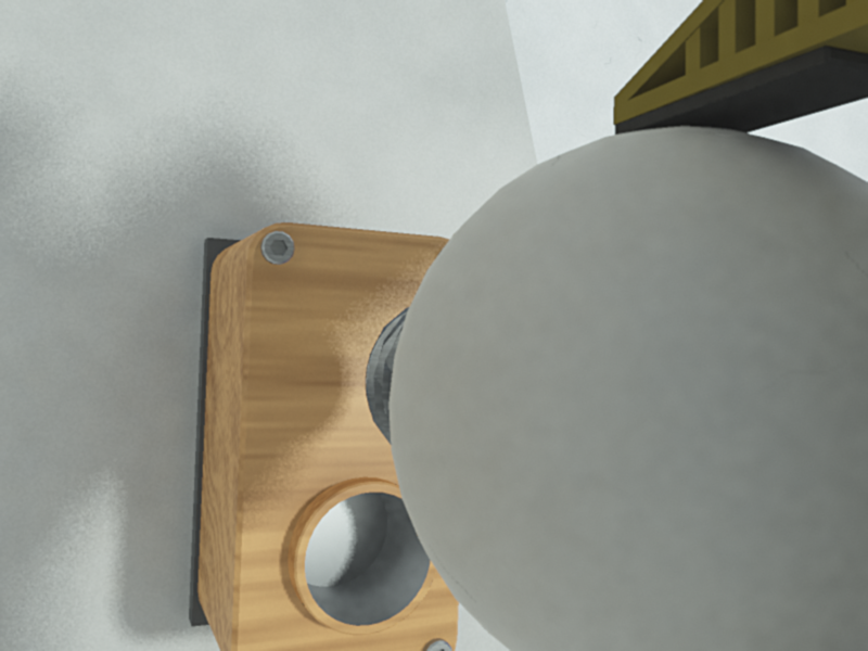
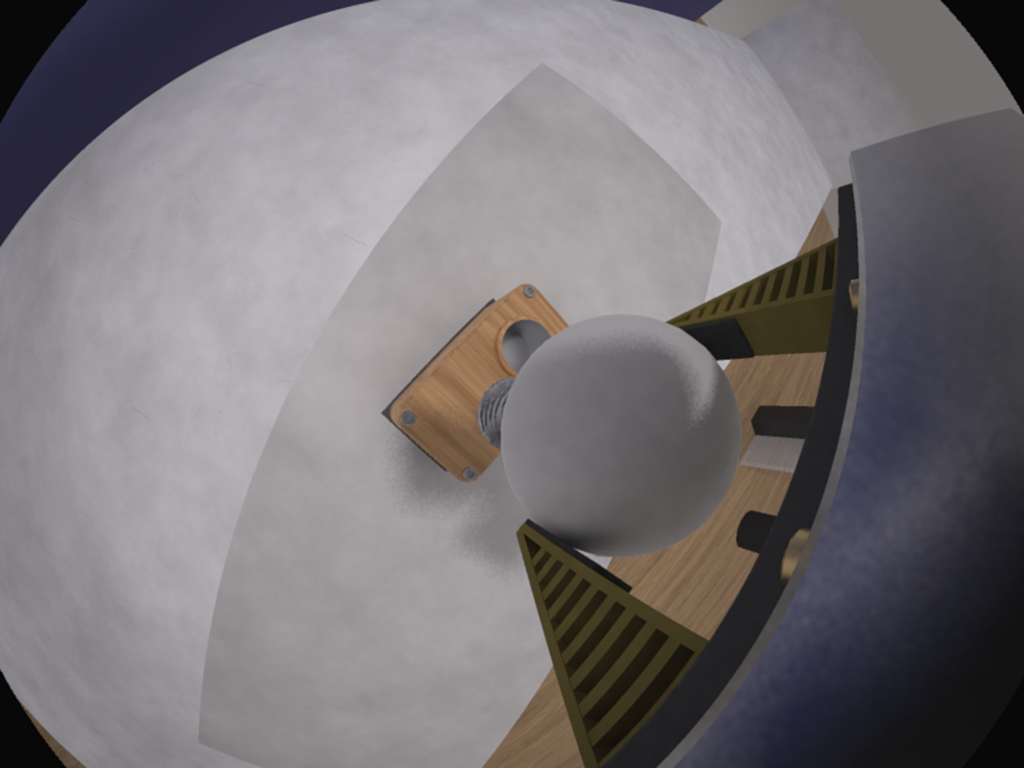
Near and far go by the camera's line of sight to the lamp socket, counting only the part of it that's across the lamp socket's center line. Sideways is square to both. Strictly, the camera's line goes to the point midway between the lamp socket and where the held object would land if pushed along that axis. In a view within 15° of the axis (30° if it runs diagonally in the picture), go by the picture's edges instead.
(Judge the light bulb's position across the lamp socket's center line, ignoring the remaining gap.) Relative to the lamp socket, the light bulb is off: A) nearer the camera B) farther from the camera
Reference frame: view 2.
A

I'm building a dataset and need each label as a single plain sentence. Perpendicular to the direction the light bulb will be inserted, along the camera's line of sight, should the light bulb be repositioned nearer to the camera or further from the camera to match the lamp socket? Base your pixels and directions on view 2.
It should be repositioned further from the camera.

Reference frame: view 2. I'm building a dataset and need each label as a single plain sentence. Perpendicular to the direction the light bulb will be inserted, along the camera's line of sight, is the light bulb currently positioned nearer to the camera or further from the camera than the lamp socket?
It is positioned nearer to the camera.

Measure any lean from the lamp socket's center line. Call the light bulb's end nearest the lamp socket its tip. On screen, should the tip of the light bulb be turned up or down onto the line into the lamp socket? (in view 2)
down

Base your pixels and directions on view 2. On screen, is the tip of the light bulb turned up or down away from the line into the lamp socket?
up

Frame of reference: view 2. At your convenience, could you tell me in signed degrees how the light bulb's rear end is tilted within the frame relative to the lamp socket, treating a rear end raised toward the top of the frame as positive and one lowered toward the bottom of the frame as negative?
-2.5°

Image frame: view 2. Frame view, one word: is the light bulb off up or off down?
down
